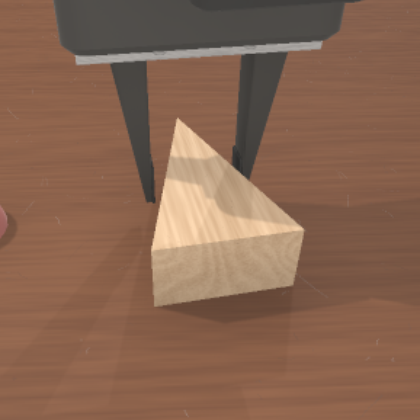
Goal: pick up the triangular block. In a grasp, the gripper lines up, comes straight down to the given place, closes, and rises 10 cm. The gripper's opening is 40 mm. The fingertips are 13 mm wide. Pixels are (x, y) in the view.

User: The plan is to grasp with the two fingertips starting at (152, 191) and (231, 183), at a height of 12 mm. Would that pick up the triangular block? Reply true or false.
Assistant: true
